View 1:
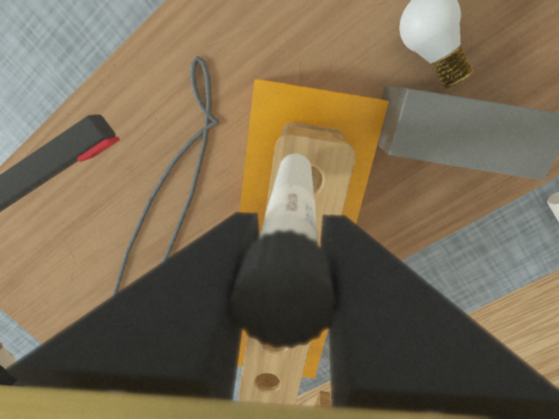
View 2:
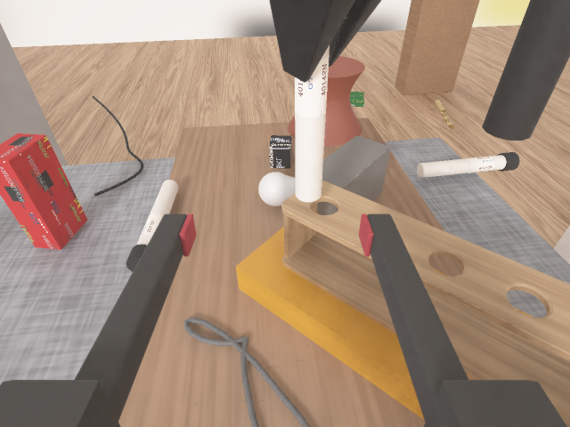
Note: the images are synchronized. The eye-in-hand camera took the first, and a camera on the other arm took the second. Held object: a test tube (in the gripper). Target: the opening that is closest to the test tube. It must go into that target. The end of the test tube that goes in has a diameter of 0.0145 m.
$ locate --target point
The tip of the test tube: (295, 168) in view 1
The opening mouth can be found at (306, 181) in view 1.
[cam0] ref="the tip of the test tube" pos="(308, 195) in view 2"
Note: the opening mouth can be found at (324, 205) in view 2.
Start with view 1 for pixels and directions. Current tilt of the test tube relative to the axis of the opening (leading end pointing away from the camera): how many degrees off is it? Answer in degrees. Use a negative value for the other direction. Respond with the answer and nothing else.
+1
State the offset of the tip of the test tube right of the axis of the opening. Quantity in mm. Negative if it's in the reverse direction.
-5.3
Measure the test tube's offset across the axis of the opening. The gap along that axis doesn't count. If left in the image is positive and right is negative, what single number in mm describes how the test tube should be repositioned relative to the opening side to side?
-5.3 mm
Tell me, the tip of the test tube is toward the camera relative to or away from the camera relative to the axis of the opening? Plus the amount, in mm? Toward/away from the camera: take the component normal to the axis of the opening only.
Toward, 8.0 mm
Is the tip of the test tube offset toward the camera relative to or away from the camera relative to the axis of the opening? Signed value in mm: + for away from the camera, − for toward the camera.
-8.0
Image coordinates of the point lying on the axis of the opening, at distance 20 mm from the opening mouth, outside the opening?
(306, 194)
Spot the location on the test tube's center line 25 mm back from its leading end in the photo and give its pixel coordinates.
(294, 184)
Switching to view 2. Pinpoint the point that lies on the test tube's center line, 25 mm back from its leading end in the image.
(309, 156)
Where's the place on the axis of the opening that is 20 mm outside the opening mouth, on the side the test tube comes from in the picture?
(326, 176)
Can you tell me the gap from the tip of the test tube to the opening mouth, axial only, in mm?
7.4 mm
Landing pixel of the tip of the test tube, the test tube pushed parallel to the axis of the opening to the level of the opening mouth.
(307, 205)
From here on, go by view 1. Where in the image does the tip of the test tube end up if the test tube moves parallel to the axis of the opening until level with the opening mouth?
(295, 164)
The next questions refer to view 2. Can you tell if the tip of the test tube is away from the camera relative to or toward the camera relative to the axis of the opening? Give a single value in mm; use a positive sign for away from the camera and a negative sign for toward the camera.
-1.4
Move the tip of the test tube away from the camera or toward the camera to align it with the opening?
Away
